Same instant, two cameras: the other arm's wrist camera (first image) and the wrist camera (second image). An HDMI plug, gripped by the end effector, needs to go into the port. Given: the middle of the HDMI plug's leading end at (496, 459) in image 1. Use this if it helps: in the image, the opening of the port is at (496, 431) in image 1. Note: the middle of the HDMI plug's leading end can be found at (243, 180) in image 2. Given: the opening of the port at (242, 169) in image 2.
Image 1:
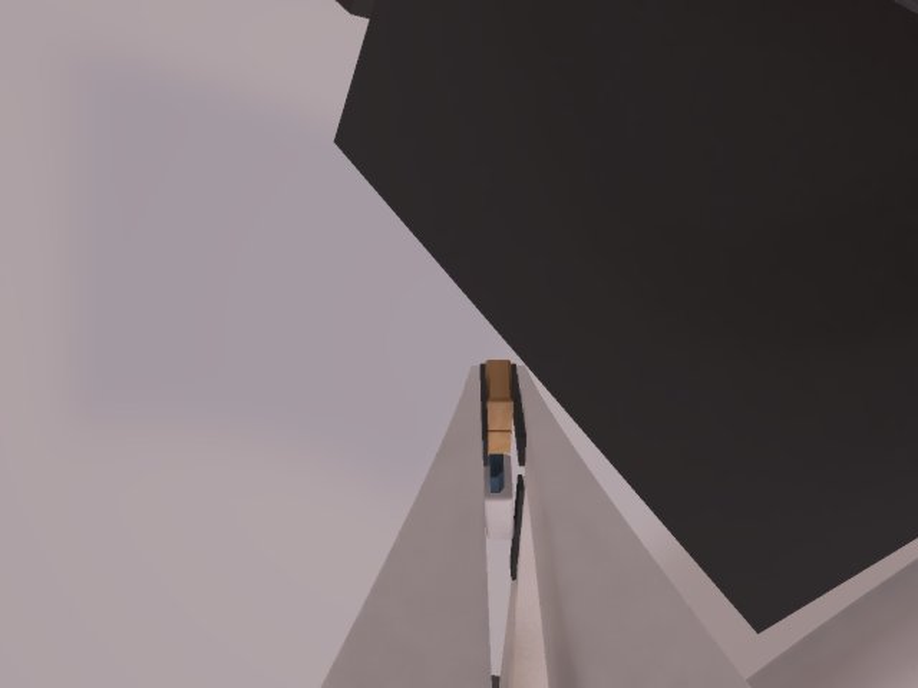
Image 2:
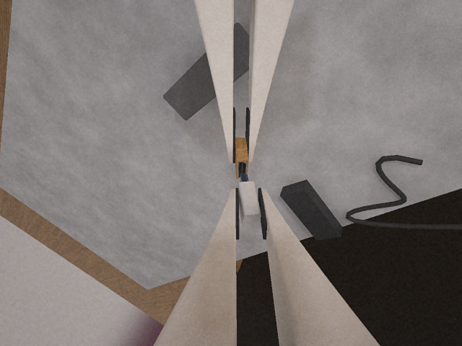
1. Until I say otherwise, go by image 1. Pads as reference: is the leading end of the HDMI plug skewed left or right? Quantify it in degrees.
7° left
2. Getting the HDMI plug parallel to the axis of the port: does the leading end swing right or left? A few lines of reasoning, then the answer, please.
Leading end at (496, 459)
30 mm back along its center line: (499, 510)
If it were straight, that would be at (494, 510)
The difference has a component of 5.7 px right
At about 2.8 px/mm, that's 5.7 / 2.8 = 2.0 mm
Its tail end leans asin(2.0 / 30) = 4° that way, so its leading end points left
=> Right
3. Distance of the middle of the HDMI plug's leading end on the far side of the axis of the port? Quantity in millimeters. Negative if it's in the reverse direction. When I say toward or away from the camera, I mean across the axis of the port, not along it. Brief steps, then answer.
Image 1: leading end at (496, 459), port at (496, 431)
Image 2: leading end at (243, 180), port at (242, 169)
Let g be the gap along the axis, d the offset away from image 1's camera, and s the offset to the right in image 1
s ≈ 0.2 mm
In image 1 it looks 8.8 mm out along the axis: 0.64 g - 0.77 d = 8.8
In image 2 it looks 6.6 mm out along the axis: 0.72 g + 0.69 d + 0.02 s = 6.6
Solving: g = 11.2 mm, d = -2.1 mm
=> -2.1
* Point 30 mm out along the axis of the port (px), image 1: (494, 487)
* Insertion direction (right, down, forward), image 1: [-0.01, -0.75, -0.66]
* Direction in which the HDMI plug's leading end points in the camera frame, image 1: [-0.08, -0.75, -0.66]
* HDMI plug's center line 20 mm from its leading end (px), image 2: (248, 205)
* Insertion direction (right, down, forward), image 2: [-0.05, -0.72, 0.69]
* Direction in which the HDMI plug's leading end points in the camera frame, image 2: [-0.11, -0.72, 0.69]
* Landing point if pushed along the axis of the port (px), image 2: (242, 167)
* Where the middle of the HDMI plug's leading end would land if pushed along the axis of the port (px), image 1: (497, 437)
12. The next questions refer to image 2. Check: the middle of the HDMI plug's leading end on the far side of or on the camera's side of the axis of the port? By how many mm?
2.1 mm to the camera's side
